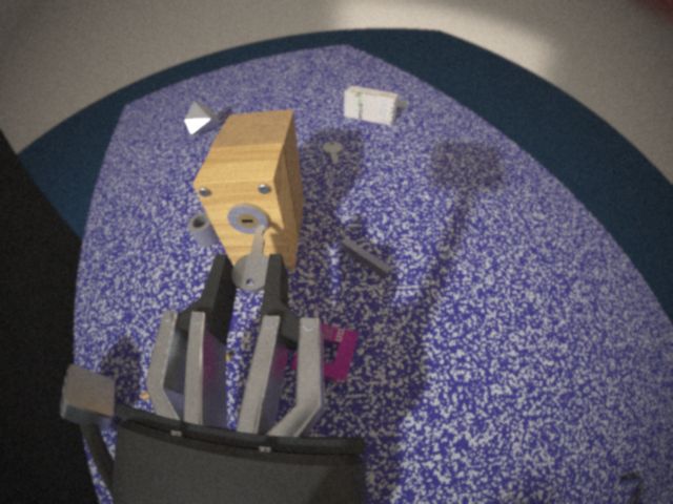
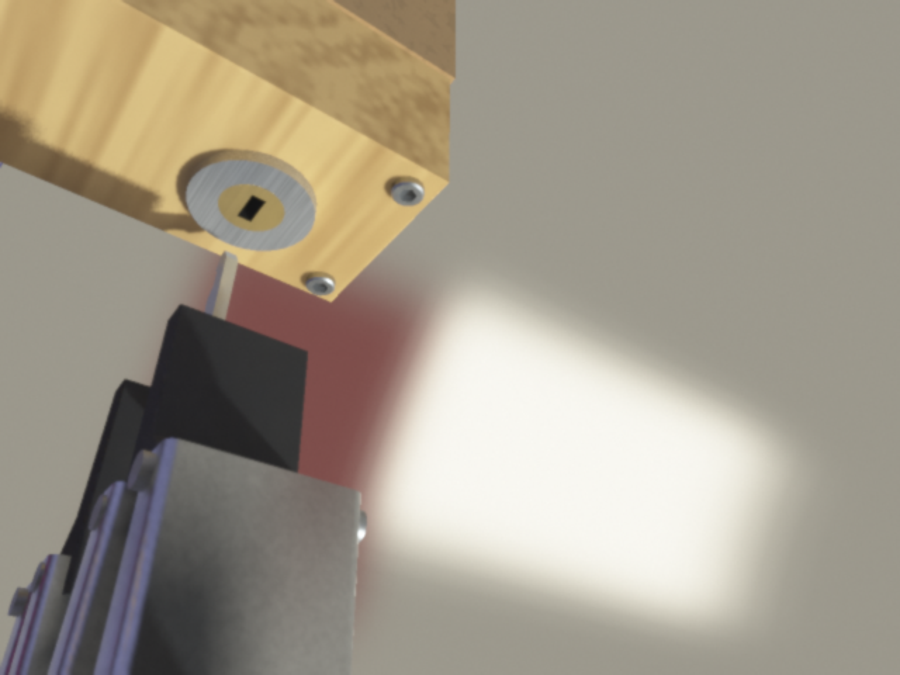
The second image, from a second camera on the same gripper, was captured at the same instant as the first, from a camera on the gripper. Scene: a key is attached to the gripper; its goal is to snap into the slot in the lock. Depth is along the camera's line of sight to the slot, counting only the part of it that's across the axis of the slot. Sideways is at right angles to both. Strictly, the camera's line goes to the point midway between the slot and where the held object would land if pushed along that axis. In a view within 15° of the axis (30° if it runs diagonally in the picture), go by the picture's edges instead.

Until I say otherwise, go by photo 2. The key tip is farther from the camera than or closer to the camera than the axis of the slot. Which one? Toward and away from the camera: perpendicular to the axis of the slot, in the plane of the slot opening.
farther
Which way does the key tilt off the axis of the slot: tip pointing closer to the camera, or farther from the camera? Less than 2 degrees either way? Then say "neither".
neither
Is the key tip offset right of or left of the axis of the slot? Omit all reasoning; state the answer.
left
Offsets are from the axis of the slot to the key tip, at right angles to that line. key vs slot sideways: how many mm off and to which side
2 mm, left
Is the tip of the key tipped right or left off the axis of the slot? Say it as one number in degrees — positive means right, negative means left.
0
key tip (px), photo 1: (262, 226)
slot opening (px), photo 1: (247, 221)
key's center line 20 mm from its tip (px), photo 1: (256, 257)
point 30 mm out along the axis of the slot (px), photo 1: (236, 266)
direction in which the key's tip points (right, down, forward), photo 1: [0.01, -0.82, 0.57]
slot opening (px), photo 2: (251, 208)
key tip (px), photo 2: (228, 255)
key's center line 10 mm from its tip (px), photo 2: (219, 295)
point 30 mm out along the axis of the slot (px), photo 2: (223, 339)
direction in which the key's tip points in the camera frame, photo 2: [0.01, -0.81, 0.59]
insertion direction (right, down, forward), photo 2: [0.00, -0.81, 0.58]
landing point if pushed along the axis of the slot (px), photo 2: (232, 238)
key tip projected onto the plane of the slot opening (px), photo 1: (263, 220)
